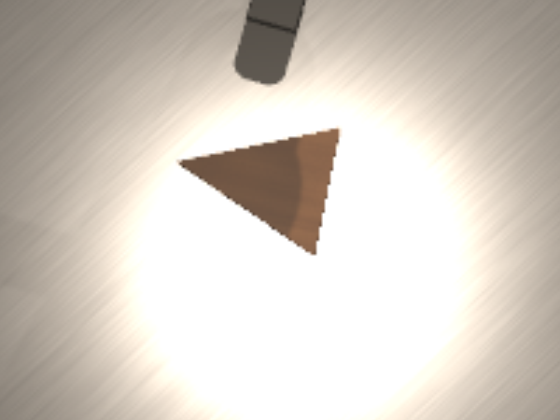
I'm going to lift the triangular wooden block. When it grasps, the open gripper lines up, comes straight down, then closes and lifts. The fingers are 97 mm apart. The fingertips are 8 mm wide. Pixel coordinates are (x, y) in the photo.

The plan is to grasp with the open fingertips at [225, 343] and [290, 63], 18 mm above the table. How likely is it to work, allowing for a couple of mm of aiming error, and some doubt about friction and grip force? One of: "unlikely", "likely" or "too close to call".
too close to call
